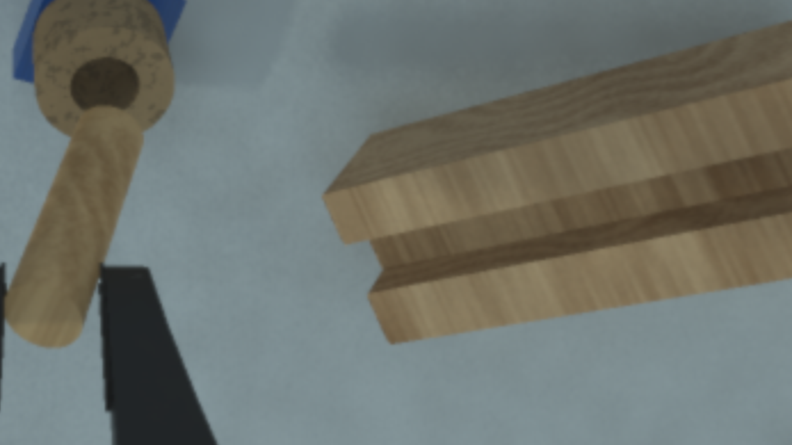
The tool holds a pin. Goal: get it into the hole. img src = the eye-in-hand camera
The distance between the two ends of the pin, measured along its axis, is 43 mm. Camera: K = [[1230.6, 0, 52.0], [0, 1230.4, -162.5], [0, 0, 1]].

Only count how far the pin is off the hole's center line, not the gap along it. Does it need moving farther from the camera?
No.

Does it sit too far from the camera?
Yes.

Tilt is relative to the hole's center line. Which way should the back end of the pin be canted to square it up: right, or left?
It should be canted right.

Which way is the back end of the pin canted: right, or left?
It's canted left.
